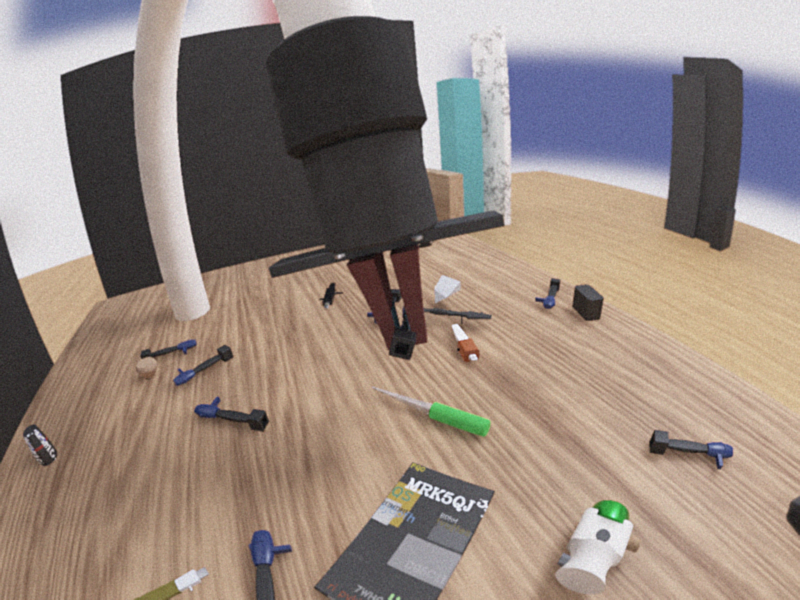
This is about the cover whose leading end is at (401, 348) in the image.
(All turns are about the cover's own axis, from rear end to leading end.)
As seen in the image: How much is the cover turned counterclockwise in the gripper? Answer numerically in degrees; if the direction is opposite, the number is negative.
-27

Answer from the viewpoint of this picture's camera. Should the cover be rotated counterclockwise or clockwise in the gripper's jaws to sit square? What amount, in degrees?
counterclockwise, 27°

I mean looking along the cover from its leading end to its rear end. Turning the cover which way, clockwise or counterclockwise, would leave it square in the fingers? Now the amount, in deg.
counterclockwise, 27°
